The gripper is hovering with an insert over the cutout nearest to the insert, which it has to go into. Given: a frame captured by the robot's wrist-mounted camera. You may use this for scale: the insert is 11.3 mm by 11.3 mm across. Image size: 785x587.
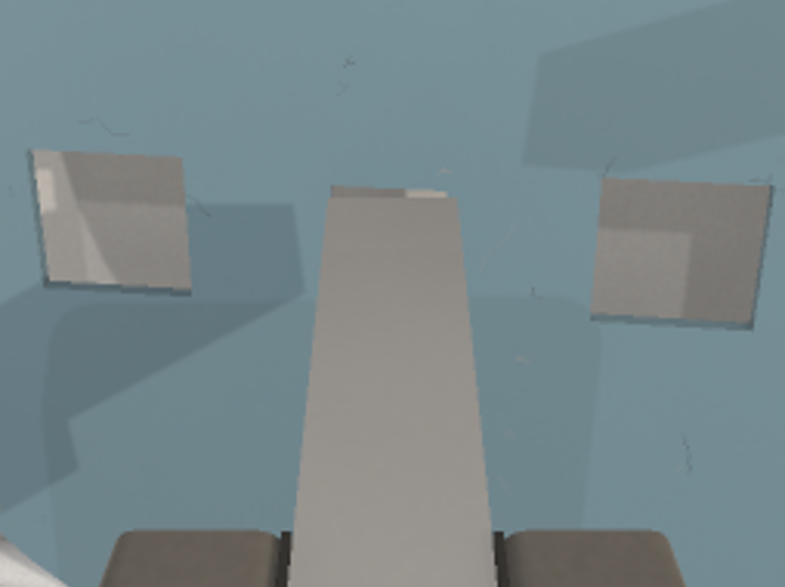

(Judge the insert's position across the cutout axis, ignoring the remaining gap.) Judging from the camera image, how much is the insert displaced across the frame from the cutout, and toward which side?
0.7 mm toward the right
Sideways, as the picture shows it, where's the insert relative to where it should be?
Too far right
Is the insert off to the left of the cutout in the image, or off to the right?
It's off to the right.
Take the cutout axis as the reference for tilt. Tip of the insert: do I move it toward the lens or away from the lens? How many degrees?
Away from the lens, 4°
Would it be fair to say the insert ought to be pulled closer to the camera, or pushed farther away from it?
pushed
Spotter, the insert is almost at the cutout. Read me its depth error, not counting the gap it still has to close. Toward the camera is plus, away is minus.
+7.7 mm
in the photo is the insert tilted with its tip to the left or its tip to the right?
left
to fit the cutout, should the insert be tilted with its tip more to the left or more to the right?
right
